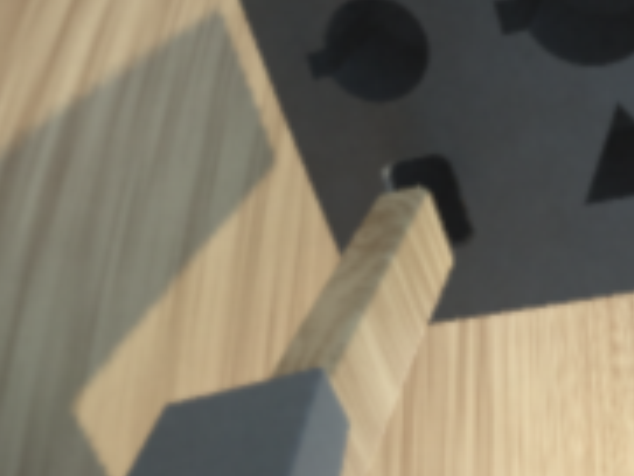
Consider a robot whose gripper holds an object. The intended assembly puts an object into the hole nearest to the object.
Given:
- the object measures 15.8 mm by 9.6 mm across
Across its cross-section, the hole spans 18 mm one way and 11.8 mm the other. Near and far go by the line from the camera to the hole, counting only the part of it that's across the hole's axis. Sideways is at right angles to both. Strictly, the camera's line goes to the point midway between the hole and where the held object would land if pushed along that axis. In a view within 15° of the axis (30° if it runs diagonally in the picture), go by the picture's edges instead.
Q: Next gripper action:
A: It's lined up and straight, so push it straight in.
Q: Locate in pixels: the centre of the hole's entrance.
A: (428, 204)
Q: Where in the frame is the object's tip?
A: (415, 231)
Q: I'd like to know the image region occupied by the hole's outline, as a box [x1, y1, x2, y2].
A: [382, 153, 474, 251]
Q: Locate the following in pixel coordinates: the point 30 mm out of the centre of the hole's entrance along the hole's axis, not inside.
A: (383, 295)
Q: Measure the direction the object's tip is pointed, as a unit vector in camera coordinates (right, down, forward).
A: [0.15, -0.49, 0.86]
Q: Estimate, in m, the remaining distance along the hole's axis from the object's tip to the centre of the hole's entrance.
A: 0.010 m
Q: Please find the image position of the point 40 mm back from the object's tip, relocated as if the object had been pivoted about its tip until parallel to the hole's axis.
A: (343, 376)
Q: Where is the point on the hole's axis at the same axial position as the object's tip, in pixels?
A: (415, 231)
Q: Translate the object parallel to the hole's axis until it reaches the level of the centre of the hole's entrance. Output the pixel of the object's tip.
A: (428, 204)
